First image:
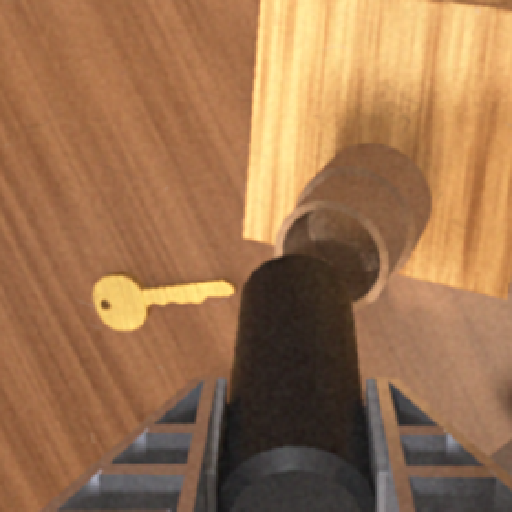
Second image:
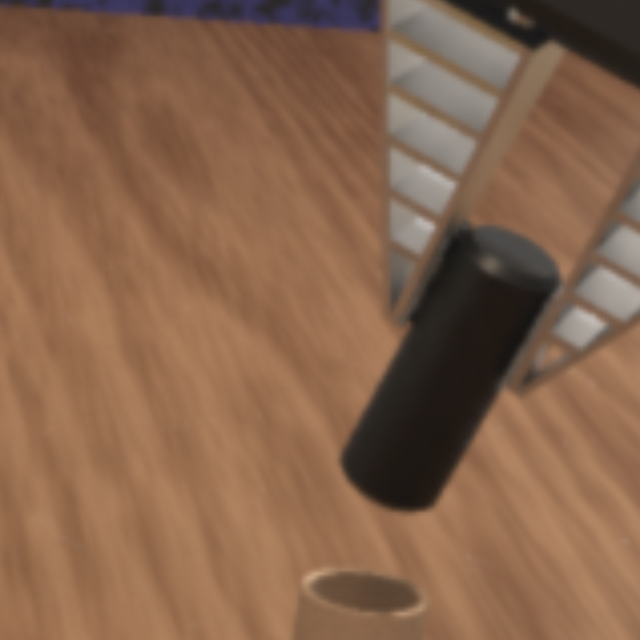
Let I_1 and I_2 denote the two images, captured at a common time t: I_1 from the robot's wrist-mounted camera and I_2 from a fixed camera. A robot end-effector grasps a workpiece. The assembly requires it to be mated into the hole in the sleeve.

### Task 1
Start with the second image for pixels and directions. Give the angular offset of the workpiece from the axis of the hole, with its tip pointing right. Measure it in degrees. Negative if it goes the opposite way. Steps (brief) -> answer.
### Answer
Tip at (384, 485)
50 mm back along its center line: (499, 279)
If it were straight, that would be at (424, 245)
The difference has a component of 79.2 px right
At about 5.25 px/mm, that's 79.2 / 5.25 = 15.1 mm
Its rear end leans asin(15.1 / 50) = 18° that way, so its tip points left
Answer: -18

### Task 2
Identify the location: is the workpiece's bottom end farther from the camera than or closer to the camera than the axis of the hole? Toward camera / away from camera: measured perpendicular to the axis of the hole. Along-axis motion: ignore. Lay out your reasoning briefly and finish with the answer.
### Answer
The second image: tip at (384, 485), hole at (365, 592)
The first image: tip at (295, 298), hole at (330, 257)
Let g be the gap along the axis, d the offset away from the second image's camera, and s the offset to the right in the second image
s ≈ 0.2 mm
In the second image it looks 22.0 mm out along the axis: 0.94 g + 0.35 d = 22.0
In the first image it looks 10.6 mm out along the axis: 0.49 g - 0.58 d - 0.65 s = 10.6
Solving: g = 23.0 mm, d = 1.0 mm
Answer: farther

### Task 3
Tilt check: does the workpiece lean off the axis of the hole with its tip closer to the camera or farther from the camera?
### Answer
farther
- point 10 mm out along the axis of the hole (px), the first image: (316, 276)
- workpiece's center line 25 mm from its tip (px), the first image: (295, 377)
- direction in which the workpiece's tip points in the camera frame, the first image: [0.02, -0.29, 0.96]
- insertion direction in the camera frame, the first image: [0.35, -0.20, 0.92]
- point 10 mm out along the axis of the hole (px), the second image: (372, 547)
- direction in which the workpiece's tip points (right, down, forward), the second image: [-0.31, 0.74, 0.59]
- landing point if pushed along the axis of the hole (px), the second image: (366, 590)
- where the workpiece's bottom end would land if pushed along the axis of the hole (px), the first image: (330, 253)

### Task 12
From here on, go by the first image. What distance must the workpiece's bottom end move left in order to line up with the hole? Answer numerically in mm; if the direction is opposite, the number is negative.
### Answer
0.0
